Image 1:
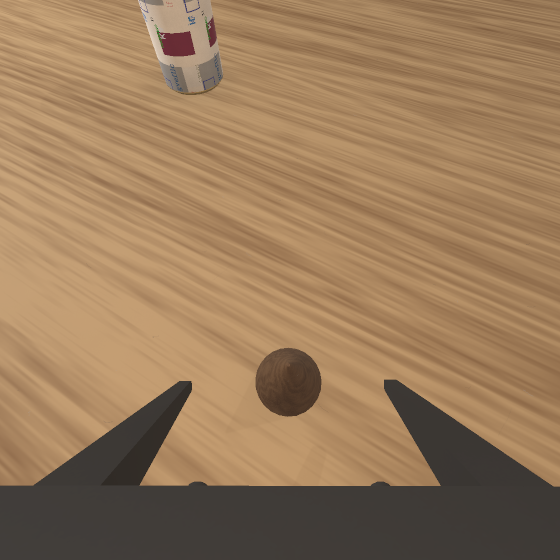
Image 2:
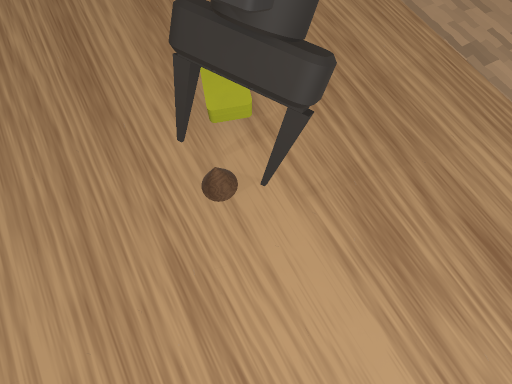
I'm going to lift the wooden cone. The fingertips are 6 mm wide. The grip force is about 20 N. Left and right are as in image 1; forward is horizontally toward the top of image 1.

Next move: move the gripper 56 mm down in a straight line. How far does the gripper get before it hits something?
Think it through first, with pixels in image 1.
Path of the gripper's tip: (287, 384) to (287, 399)
Height above the table: 40 mm to -16 mm
After 40 mm, a finger hits the table at (372, 398).
Answer: About 40 mm
